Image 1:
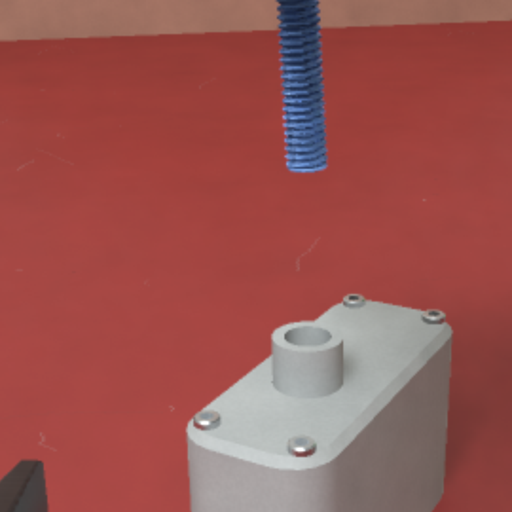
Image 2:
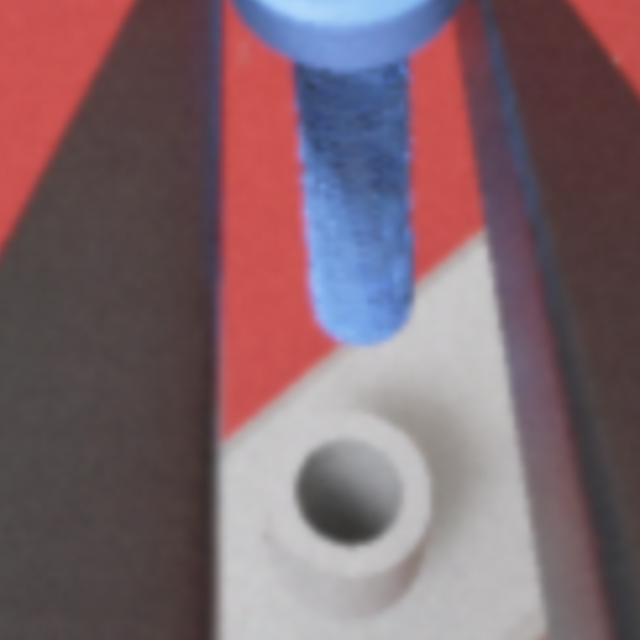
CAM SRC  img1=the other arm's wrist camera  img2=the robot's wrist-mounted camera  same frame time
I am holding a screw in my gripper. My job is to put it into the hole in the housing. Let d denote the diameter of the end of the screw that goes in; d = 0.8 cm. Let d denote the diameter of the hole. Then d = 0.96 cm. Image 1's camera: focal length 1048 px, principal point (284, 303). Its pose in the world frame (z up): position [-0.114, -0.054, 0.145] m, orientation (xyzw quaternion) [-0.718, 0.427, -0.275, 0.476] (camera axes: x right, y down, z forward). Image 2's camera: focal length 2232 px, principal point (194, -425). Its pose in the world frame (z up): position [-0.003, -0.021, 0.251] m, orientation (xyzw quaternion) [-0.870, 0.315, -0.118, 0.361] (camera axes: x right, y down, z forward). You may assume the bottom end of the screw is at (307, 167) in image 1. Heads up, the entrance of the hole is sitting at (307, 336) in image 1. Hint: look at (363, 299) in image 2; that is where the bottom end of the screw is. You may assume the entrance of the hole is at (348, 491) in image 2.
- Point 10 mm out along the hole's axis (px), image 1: (307, 290)
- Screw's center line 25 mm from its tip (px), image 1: (299, 32)
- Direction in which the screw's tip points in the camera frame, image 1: [0.06, 0.91, 0.42]
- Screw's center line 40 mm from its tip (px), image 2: (347, 8)
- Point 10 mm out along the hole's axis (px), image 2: (352, 443)
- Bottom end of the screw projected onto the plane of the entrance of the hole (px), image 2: (350, 487)
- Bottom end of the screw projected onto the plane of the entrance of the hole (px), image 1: (307, 335)
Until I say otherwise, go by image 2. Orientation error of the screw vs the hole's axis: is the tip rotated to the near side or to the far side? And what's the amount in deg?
Far side, 1°
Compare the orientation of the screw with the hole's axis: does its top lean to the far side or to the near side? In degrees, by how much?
Near side, 1°
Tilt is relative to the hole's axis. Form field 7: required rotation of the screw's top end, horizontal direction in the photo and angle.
Right, 3°
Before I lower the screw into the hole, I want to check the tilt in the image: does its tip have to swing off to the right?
No
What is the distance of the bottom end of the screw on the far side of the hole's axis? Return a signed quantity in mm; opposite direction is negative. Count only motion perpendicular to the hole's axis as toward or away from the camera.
0.4
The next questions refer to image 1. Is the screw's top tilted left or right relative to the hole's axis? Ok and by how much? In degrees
Left, 3°
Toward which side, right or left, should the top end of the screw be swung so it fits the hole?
right
